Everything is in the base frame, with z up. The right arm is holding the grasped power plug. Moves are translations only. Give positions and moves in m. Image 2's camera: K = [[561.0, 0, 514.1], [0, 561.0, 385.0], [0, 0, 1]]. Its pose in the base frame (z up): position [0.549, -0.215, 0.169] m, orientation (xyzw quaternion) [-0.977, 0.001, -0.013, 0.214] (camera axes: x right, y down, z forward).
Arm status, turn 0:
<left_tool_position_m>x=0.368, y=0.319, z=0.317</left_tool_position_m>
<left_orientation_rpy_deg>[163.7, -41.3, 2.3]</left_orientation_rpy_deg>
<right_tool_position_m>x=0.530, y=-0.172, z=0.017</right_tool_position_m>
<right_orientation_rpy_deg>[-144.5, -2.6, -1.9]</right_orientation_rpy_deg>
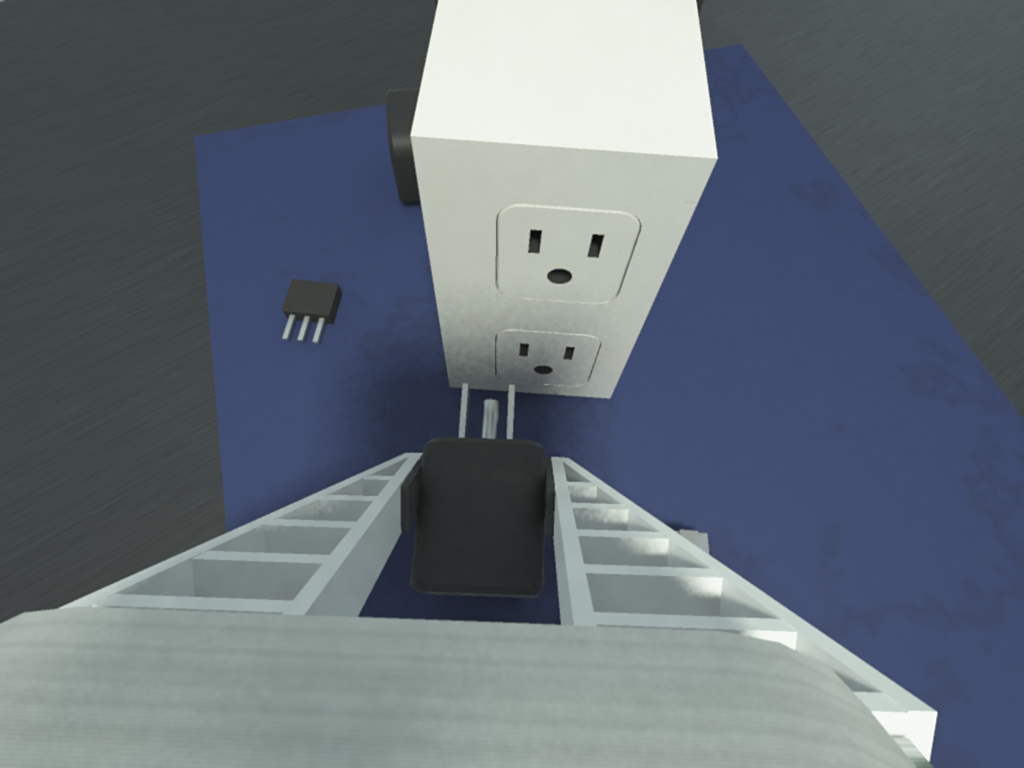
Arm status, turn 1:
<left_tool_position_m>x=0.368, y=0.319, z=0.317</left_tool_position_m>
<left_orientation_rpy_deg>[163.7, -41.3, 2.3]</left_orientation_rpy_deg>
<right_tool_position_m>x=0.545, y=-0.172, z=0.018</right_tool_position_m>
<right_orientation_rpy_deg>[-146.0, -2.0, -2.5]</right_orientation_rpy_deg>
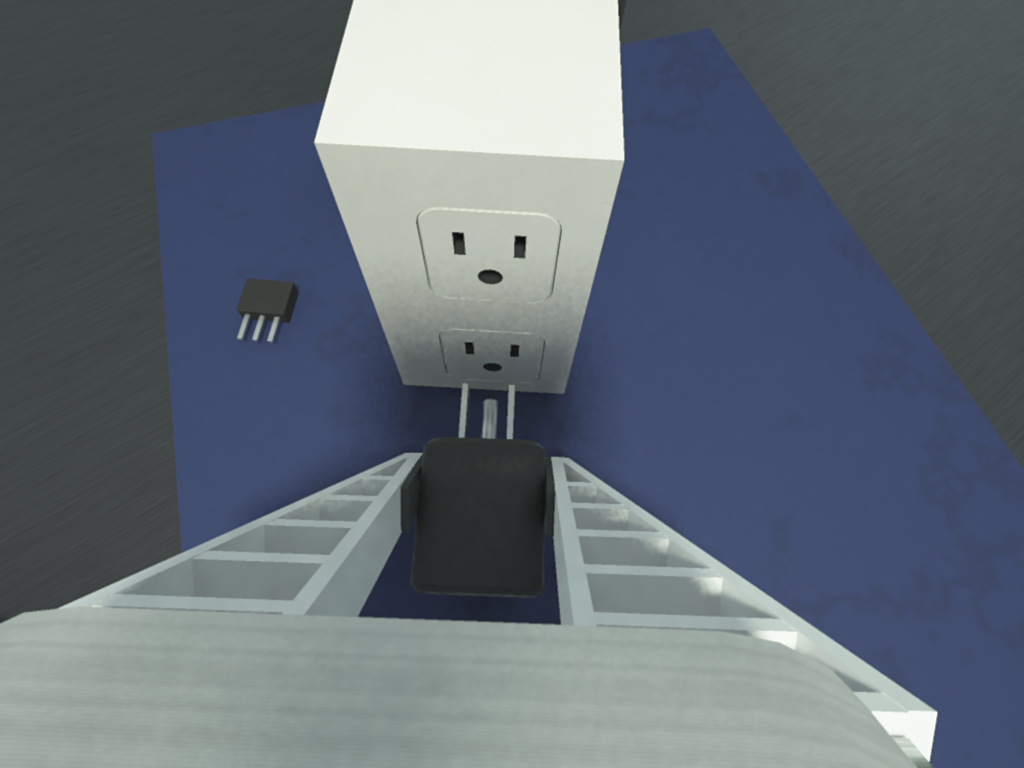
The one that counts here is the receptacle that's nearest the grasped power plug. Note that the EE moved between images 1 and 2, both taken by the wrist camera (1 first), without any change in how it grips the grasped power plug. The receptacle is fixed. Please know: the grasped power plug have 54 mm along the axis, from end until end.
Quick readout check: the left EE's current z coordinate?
0.317

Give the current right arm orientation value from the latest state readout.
[-146.0, -2.0, -2.5]
